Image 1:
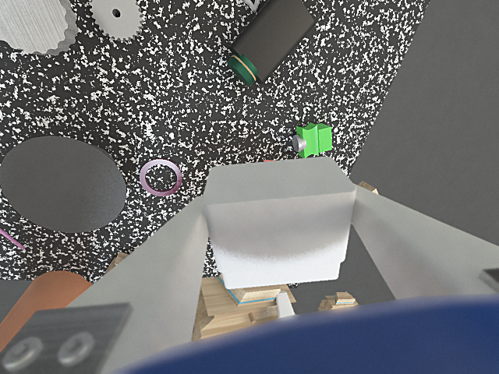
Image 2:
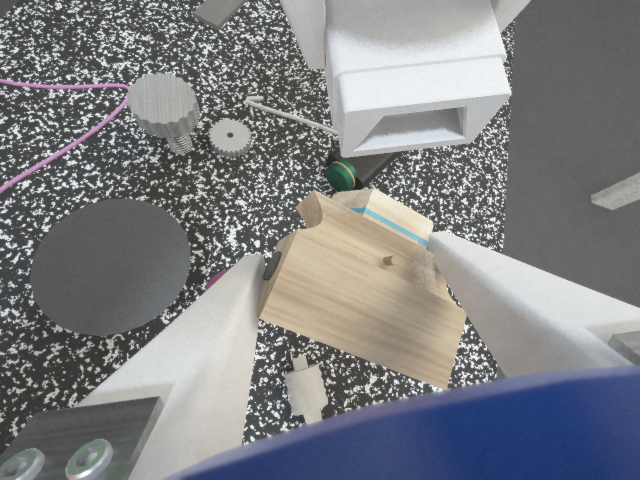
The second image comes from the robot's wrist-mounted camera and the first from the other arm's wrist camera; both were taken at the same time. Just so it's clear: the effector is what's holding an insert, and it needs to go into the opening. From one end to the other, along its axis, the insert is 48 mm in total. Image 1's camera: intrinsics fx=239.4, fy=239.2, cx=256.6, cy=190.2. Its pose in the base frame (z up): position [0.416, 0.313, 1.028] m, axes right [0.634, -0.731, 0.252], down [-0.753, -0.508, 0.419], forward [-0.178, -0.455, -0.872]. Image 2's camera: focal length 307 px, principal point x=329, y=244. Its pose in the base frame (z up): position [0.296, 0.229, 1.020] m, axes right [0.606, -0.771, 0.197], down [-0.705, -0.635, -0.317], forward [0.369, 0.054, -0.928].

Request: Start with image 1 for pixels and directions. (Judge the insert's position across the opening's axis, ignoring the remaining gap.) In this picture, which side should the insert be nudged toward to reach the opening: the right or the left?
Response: It should be nudged toward the right.

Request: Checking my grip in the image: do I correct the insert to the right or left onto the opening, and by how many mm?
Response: Right, 11 mm
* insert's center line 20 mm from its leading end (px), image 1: x=244, y=300
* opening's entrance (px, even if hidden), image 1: x=278, y=260

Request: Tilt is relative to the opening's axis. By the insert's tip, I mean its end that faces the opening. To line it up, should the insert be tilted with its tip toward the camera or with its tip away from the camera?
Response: Tilt it 3° with its tip toward the camera.

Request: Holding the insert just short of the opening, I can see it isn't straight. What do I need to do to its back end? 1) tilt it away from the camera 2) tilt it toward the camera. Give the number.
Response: 1
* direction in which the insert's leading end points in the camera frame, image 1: [0.41, -0.81, -0.42]
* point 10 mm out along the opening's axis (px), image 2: x=422, y=157
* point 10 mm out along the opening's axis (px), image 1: x=278, y=274
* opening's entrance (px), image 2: x=416, y=129

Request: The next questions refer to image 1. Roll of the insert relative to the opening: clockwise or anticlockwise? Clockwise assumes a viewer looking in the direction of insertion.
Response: clockwise

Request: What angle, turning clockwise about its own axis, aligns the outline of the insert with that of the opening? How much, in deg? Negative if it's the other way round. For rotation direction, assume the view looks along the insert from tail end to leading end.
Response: -21
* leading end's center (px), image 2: x=391, y=210
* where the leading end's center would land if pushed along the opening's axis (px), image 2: x=380, y=148
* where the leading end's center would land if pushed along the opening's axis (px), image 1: x=255, y=248

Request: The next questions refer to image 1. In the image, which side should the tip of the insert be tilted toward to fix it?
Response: Left

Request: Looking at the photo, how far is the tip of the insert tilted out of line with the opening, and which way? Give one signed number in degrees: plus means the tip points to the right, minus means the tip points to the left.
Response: 29°

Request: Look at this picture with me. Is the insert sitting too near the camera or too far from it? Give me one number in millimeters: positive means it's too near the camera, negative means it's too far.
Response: -9 mm
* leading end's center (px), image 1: x=258, y=278
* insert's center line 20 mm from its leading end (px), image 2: x=371, y=264

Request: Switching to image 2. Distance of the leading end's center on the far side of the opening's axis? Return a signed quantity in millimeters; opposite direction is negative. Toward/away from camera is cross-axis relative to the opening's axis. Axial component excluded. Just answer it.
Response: 6

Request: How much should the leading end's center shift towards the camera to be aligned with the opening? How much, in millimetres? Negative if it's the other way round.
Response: 6
